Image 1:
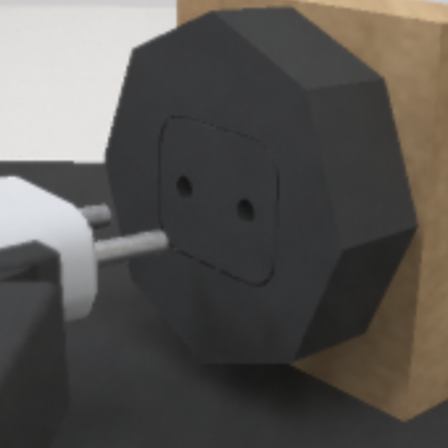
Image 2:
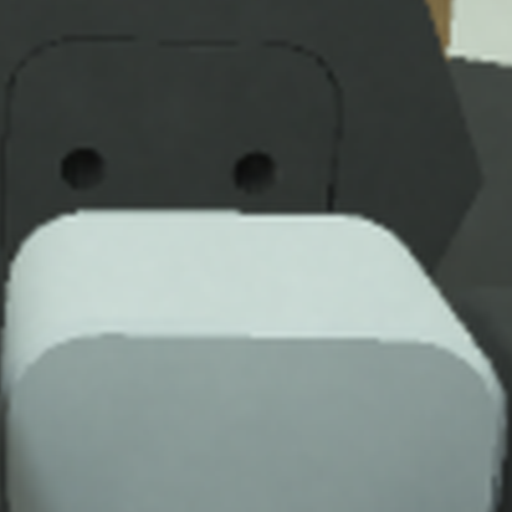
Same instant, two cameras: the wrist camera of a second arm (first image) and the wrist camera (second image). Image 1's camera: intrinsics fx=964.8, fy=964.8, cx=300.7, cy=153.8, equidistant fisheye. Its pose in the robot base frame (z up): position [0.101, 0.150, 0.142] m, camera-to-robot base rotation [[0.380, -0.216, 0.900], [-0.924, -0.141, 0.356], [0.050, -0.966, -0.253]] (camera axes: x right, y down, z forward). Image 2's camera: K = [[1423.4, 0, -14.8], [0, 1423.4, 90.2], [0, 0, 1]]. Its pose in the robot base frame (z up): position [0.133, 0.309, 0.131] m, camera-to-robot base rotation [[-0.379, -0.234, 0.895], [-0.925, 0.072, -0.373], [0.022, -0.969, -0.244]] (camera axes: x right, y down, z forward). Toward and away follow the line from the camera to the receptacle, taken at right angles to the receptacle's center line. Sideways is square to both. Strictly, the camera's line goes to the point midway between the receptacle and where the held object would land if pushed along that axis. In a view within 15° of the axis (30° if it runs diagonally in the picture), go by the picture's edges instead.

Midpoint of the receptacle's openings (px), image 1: (213, 199)
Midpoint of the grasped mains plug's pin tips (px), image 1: (133, 228)
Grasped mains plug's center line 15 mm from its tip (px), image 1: (63, 241)
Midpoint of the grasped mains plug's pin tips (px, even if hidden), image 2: (191, 251)
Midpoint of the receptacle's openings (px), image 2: (169, 171)
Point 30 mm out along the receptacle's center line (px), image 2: (206, 271)
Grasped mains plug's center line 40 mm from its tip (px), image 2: (242, 439)
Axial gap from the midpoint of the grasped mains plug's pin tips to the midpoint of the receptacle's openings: 19 mm
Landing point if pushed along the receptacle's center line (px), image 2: (169, 189)
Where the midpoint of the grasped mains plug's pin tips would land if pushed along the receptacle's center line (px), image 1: (214, 209)
